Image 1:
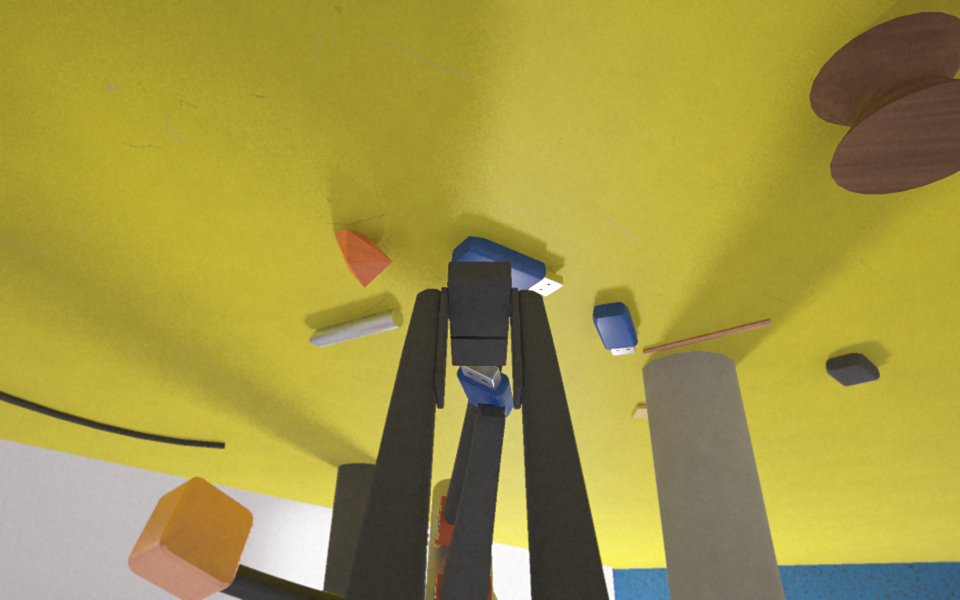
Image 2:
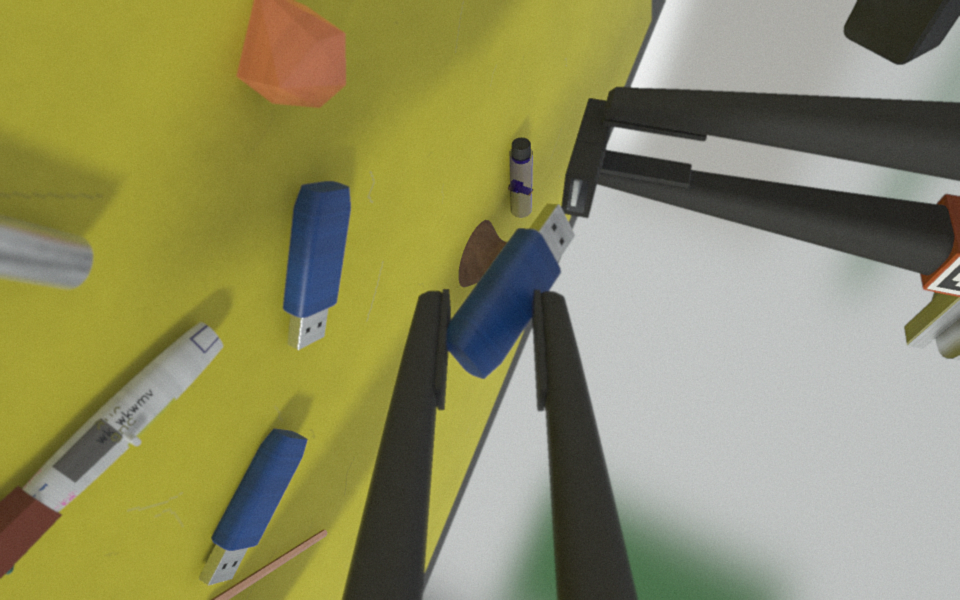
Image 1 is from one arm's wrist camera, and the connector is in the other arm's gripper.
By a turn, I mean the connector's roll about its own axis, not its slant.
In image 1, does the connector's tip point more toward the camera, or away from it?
toward
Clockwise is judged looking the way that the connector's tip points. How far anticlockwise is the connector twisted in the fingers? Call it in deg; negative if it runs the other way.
33
